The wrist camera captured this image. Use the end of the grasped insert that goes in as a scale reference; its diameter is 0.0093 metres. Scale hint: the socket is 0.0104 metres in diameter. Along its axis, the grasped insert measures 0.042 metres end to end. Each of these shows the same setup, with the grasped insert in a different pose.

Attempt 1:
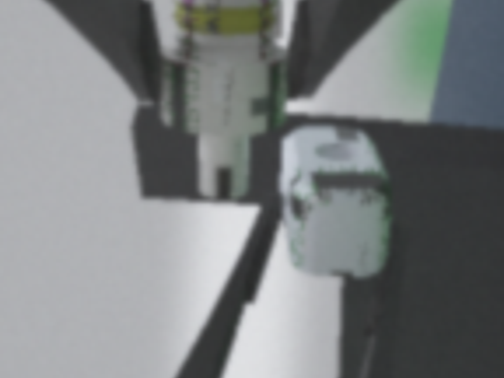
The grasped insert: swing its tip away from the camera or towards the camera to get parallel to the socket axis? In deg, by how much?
Away, 1°
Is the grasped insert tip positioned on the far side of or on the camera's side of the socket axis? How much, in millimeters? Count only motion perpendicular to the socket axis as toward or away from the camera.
Camera's side, 21.4 mm
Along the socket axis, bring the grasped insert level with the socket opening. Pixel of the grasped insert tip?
(223, 190)
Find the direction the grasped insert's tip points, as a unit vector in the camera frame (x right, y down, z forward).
[-0.01, 0.90, 0.44]

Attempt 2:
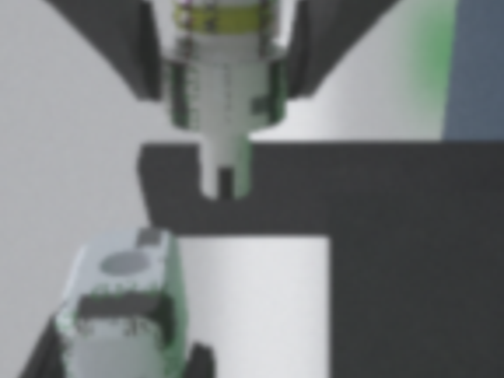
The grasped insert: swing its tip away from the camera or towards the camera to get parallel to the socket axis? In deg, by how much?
Towards, 1°
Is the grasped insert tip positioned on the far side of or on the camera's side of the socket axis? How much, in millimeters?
Far side, 9.1 mm
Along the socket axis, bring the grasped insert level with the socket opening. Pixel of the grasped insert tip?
(229, 228)
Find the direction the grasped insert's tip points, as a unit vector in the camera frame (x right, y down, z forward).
[0.01, 0.90, 0.43]

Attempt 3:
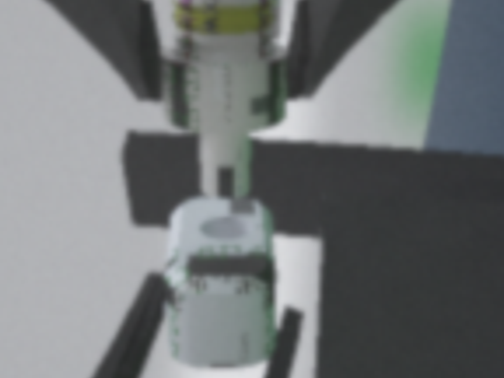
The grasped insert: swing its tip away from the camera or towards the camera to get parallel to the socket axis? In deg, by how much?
0°
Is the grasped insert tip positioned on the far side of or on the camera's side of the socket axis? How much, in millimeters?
0.0 mm
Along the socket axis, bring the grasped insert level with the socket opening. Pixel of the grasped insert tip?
(225, 227)
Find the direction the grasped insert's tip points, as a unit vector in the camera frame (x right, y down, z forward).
[0.01, 0.90, 0.43]

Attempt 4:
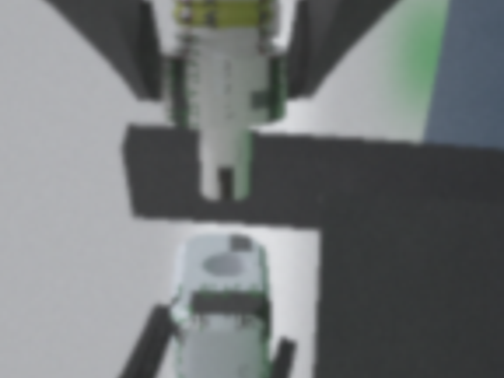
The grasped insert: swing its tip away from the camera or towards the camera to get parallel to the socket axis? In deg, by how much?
Away, 6°
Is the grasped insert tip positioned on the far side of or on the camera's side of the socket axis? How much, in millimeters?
Camera's side, 10.4 mm
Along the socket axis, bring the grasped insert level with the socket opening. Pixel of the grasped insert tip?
(226, 290)
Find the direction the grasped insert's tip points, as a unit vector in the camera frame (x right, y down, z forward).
[0.01, 0.94, 0.35]

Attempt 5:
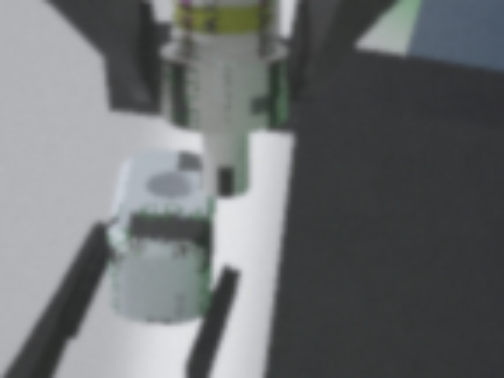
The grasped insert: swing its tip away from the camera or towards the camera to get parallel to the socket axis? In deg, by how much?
Away, 8°
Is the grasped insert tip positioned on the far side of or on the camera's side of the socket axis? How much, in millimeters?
Camera's side, 7.3 mm
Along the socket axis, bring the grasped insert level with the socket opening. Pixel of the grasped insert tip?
(224, 207)
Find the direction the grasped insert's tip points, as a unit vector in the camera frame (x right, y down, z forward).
[0.01, 0.90, 0.43]

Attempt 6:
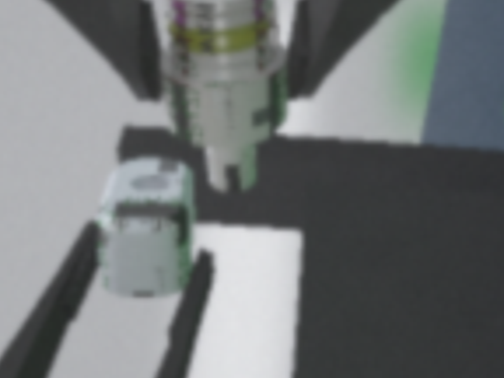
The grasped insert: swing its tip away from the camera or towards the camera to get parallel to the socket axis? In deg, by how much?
Towards, 13°
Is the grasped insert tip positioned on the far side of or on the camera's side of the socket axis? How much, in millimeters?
Camera's side, 27.7 mm
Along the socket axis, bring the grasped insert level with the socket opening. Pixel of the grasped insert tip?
(233, 233)
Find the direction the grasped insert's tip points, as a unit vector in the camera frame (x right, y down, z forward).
[0.07, 0.77, 0.63]

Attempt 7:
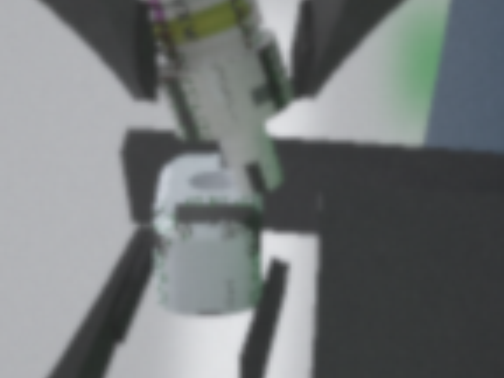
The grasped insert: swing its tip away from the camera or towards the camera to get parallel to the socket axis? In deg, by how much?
Towards, 1°
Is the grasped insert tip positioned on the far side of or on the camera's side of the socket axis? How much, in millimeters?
Camera's side, 7.2 mm
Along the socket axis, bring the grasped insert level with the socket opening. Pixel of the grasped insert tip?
(260, 195)
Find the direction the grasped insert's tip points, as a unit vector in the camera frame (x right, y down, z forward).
[0.31, 0.86, 0.41]

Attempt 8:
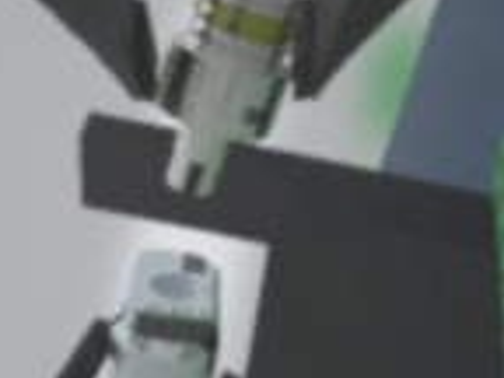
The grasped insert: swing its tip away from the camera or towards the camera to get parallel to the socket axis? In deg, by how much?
0°
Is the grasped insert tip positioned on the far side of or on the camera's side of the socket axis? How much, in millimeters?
Far side, 3.8 mm
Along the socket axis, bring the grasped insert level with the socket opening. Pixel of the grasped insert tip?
(176, 276)
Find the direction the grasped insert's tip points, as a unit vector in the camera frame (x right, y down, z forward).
[-0.31, 0.85, 0.42]
